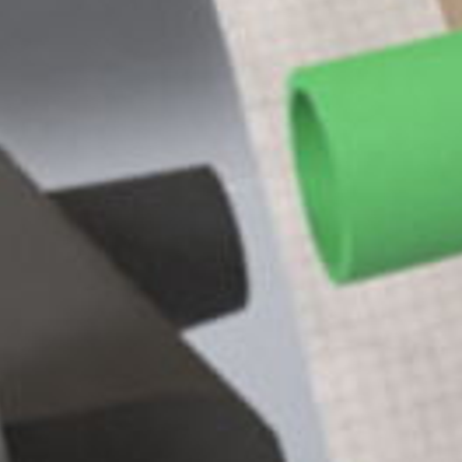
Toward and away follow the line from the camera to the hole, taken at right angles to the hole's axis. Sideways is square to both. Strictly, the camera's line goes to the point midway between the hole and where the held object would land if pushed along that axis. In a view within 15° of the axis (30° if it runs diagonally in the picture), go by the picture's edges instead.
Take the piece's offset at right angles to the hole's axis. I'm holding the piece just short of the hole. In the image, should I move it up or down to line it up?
up
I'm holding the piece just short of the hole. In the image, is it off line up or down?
down
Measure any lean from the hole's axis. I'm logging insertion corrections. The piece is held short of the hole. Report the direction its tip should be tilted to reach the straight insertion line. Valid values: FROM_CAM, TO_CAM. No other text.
TO_CAM
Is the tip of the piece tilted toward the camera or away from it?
away
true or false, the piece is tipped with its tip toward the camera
false
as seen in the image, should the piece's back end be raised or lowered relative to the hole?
it should be raised.
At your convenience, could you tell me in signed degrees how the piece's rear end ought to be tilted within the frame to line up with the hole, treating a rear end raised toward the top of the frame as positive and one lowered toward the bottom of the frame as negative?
+3°
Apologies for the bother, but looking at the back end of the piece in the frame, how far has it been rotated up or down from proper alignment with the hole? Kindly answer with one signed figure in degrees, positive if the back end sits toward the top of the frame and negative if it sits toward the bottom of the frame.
-3°
